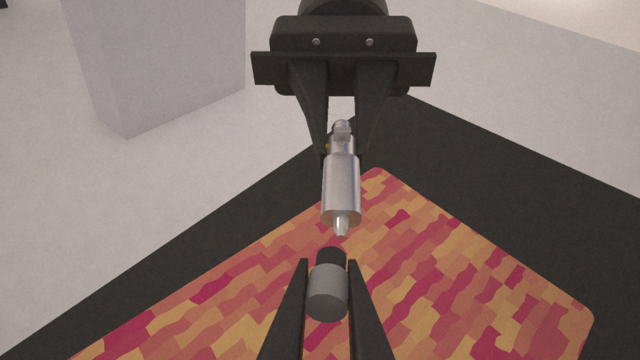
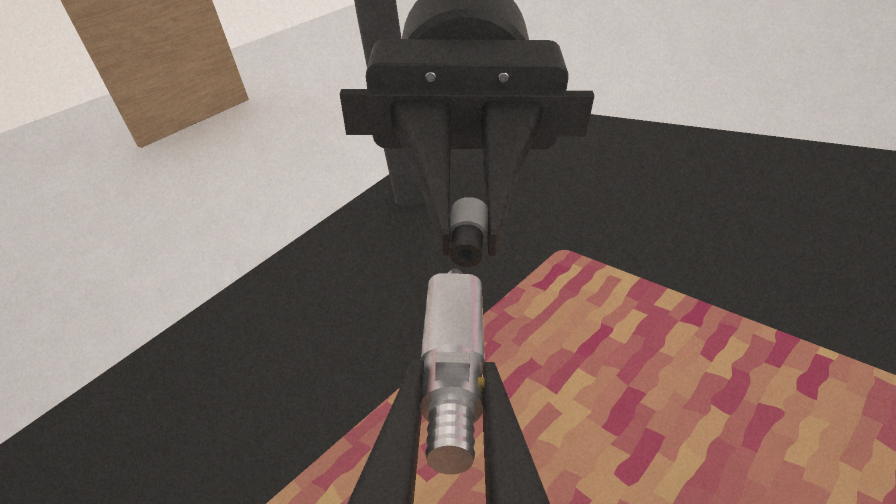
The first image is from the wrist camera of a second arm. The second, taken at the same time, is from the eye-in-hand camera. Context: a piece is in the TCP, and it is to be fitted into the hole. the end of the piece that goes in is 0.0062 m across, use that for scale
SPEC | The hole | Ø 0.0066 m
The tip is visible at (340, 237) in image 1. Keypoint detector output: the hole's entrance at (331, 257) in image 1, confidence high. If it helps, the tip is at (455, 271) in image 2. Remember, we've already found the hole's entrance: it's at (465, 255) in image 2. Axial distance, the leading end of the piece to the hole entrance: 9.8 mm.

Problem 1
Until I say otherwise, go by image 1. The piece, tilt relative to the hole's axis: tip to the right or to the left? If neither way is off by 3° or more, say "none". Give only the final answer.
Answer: right

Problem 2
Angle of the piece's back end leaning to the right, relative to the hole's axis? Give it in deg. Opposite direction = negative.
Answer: -4

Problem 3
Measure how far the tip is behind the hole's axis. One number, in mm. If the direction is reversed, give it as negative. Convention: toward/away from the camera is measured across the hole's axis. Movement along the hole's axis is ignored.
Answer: -2.2

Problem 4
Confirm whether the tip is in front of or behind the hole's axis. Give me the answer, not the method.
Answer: in front

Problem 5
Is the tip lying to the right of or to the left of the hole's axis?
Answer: right

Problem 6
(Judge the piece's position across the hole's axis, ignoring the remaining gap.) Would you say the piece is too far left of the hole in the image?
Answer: No

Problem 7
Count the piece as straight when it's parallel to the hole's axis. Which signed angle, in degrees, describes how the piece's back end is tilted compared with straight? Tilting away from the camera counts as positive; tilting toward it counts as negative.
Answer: -12°

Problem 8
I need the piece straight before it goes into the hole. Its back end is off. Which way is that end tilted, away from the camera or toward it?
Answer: Toward the camera.

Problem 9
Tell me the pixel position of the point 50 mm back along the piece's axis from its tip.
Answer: (341, 155)

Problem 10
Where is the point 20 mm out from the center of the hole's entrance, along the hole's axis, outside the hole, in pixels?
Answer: (335, 224)

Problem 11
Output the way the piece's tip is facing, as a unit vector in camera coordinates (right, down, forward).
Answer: [-0.05, 0.71, -0.70]

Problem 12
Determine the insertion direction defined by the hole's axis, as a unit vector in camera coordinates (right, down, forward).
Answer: [-0.11, 0.54, -0.84]

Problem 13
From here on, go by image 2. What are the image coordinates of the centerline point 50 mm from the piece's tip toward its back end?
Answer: (452, 382)

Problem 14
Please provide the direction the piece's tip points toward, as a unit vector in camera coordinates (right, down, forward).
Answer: [0.03, -0.54, 0.84]

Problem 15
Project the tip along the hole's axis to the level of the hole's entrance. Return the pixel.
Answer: (457, 251)

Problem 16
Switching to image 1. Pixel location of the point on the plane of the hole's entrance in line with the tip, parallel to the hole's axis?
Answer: (339, 254)
